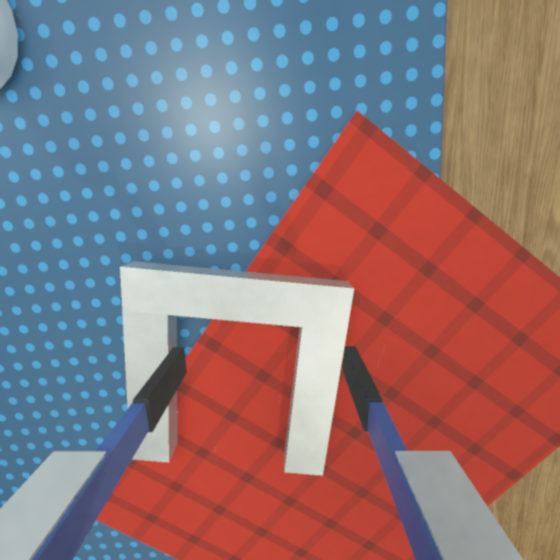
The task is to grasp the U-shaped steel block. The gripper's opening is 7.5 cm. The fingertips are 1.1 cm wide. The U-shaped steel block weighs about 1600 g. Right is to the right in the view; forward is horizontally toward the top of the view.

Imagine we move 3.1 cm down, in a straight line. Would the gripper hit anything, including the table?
No.

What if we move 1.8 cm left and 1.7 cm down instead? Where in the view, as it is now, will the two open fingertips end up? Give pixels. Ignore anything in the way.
(162, 343) and (302, 342)

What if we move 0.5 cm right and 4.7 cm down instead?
(218, 320) and (336, 319)

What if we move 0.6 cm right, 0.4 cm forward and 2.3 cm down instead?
(209, 332) and (345, 330)

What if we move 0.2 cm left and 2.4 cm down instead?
(197, 337) and (331, 336)

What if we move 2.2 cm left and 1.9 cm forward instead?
(134, 323) and (296, 322)

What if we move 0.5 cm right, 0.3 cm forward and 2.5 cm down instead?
(209, 331) and (343, 330)

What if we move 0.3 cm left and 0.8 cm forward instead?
(178, 345) and (337, 344)
